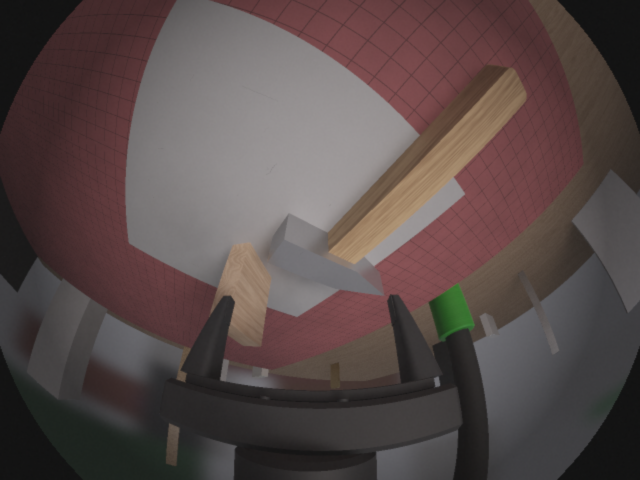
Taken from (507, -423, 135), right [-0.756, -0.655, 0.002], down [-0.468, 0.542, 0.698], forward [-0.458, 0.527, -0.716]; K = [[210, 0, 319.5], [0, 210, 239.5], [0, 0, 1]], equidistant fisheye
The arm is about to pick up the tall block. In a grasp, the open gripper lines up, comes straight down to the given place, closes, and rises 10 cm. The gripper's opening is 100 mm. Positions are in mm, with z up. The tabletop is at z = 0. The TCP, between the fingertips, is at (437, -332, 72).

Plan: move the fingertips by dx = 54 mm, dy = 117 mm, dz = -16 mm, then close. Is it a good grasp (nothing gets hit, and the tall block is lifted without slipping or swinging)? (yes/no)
no

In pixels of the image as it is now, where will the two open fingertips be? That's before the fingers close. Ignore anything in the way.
(159, 300) and (237, 309)

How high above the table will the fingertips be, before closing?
55 mm

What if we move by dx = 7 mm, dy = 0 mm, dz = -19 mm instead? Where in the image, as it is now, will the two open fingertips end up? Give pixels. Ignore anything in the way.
(230, 271) and (376, 269)

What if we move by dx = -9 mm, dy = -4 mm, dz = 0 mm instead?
(247, 301) and (400, 299)

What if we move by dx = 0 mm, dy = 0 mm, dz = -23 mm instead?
(240, 271) and (382, 269)
